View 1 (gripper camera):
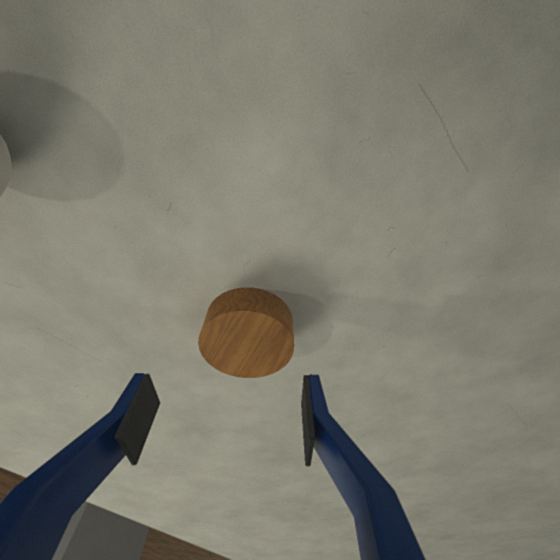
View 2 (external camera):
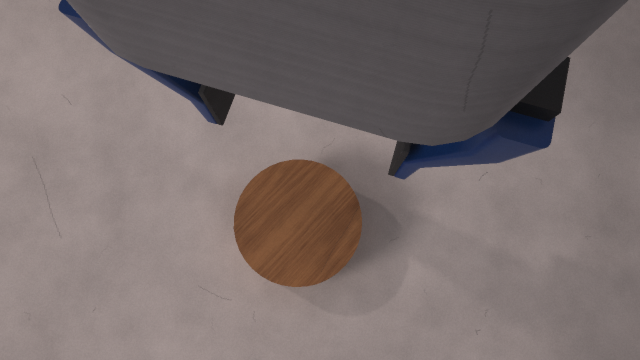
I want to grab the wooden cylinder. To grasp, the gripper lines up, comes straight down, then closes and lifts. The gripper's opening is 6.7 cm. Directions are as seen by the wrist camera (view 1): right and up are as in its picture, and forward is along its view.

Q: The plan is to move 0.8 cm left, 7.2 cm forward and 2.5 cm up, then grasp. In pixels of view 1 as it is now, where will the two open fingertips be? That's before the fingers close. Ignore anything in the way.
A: (189, 314) and (283, 315)

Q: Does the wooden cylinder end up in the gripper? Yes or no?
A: No

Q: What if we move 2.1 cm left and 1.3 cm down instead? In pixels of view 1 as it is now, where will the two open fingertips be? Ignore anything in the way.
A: (109, 417) and (256, 418)

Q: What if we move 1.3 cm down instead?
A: (155, 416) and (302, 417)
